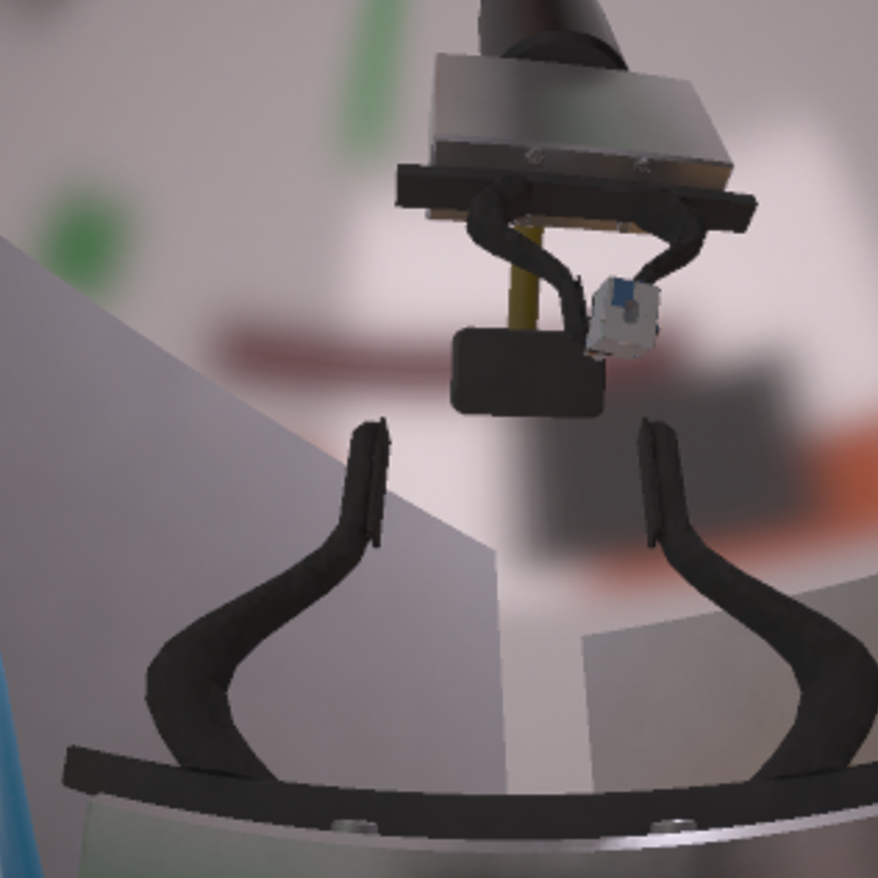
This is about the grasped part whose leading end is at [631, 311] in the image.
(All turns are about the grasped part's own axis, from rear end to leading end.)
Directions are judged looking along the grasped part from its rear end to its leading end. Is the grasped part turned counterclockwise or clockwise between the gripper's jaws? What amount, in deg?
8° counterclockwise
